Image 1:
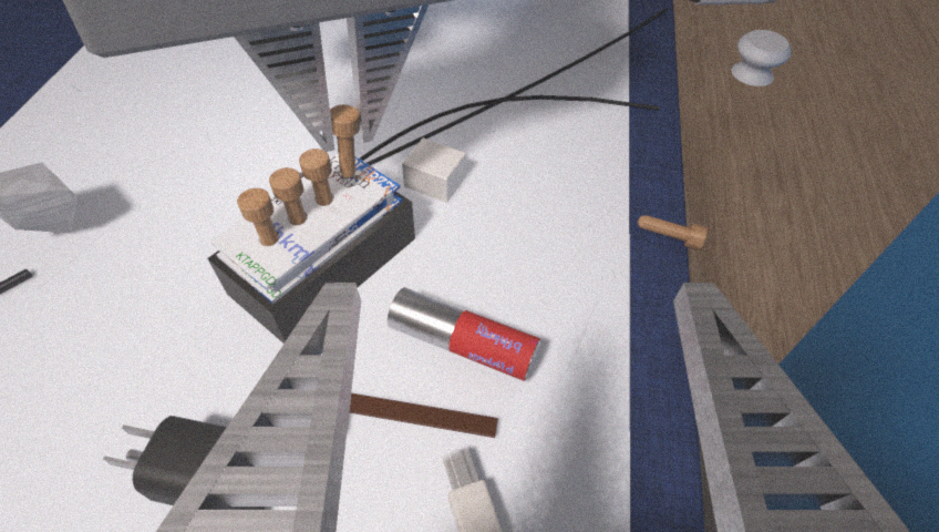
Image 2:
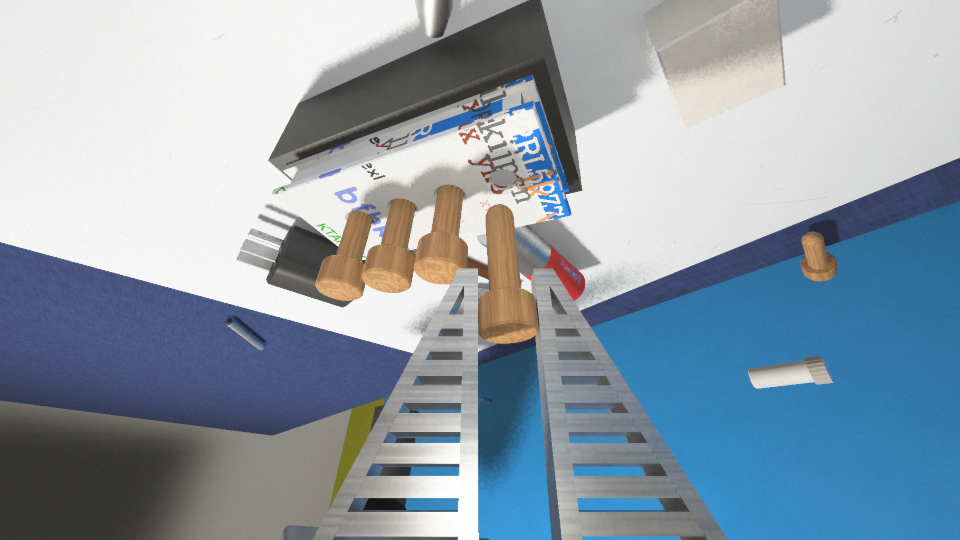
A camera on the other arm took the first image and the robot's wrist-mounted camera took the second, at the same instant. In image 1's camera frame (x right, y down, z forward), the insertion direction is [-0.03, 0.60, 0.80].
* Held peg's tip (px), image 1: (348, 175)
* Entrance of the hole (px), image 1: (349, 180)
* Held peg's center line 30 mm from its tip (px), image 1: (344, 124)
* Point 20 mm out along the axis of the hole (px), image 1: (343, 149)
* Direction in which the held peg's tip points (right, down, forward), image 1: [-0.11, 0.62, 0.77]
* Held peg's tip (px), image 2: (498, 207)
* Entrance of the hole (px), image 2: (503, 182)
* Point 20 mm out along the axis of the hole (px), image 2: (501, 241)
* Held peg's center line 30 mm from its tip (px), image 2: (506, 308)
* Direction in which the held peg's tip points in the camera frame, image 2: [-0.03, -0.85, 0.53]
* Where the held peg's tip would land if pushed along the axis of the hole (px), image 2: (499, 190)
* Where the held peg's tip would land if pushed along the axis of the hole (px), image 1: (350, 185)

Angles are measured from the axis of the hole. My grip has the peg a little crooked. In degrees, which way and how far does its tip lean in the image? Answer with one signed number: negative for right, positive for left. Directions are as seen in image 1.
5°

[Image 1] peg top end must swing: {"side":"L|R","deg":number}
{"side":"L","deg":5}

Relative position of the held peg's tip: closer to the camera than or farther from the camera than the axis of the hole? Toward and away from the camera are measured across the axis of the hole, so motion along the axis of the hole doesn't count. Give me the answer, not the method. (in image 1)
Closer

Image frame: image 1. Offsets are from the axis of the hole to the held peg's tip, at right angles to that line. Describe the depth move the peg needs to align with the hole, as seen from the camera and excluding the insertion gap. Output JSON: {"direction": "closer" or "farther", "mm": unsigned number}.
{"direction": "farther", "mm": 3.3}

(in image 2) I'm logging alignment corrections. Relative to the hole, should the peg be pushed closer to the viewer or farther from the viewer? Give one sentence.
It should be pushed closer to the viewer.
